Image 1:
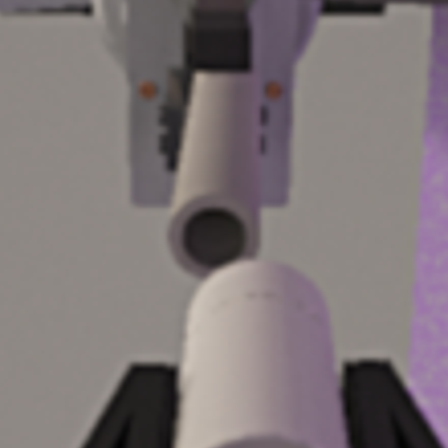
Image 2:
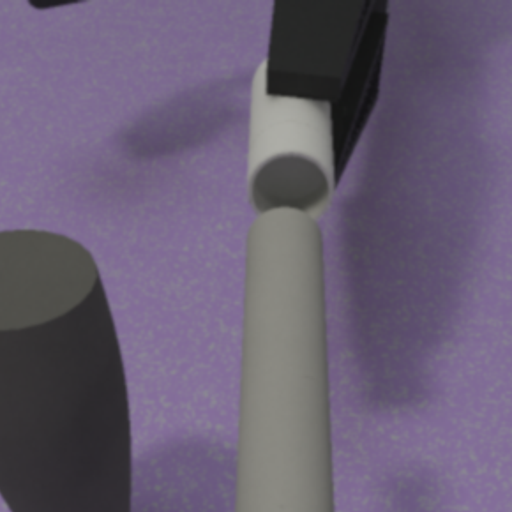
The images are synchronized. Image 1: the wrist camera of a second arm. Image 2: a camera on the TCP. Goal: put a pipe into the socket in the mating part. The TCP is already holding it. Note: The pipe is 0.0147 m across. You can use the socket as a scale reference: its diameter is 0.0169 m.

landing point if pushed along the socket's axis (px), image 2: (284, 162)

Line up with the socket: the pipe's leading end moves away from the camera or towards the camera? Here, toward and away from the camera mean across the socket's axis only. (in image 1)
away
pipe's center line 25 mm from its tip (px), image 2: (284, 328)
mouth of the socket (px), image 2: (290, 192)
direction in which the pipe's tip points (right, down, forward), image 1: [-0.01, 0.47, -0.88]
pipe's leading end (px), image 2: (284, 241)
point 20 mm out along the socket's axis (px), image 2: (290, 247)
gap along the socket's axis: 27.7 mm
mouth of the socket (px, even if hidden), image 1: (259, 323)
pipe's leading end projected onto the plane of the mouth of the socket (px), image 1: (208, 314)
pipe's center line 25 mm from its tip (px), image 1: (218, 185)
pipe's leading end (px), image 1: (214, 238)
